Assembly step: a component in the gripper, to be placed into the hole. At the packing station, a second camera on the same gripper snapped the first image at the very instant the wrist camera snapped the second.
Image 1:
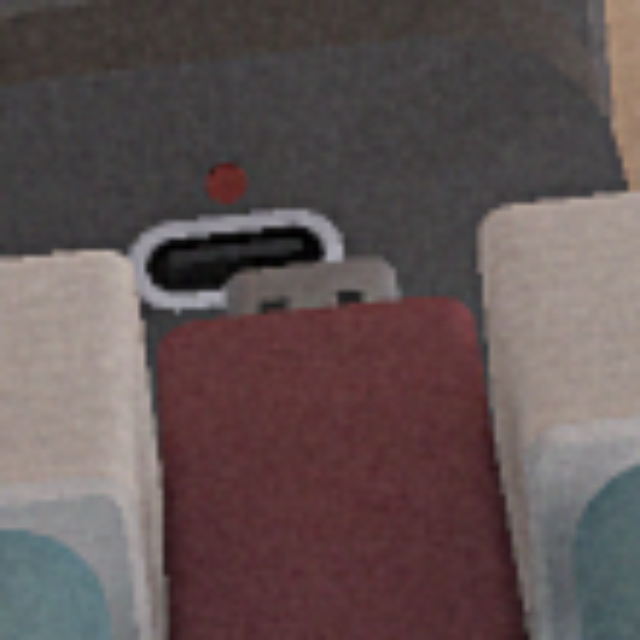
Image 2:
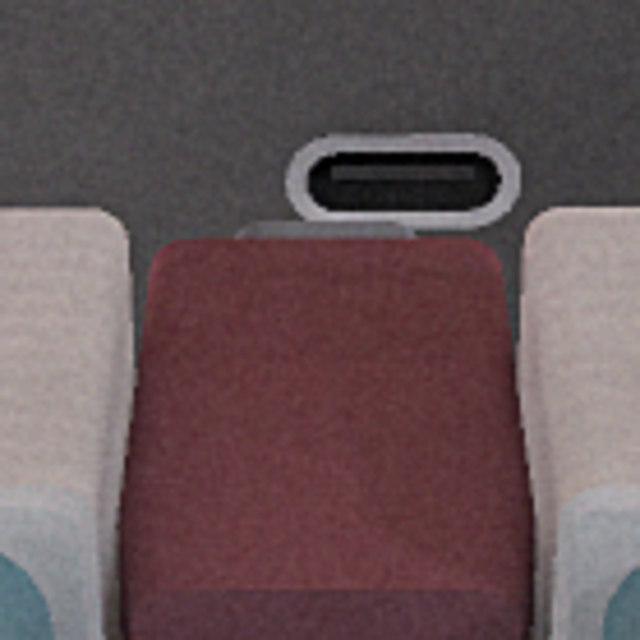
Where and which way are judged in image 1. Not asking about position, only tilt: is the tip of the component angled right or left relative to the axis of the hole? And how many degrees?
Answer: 0 deg
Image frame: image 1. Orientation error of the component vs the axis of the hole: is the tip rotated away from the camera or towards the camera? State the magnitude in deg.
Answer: 6 deg towards
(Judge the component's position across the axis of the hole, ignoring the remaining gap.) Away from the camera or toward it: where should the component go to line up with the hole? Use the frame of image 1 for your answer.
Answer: Away from it
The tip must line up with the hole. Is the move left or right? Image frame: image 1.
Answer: left
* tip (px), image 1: (309, 282)
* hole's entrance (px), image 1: (235, 259)
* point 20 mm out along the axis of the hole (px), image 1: (249, 484)
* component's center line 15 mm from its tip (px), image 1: (330, 481)
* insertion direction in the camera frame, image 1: [-0.05, -0.32, 0.95]
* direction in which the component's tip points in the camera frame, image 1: [-0.06, -0.42, 0.91]
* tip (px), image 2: (325, 244)
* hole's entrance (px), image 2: (403, 181)
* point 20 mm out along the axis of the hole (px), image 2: (415, 431)
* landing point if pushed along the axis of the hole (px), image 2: (325, 196)
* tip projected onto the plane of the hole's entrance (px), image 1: (305, 238)
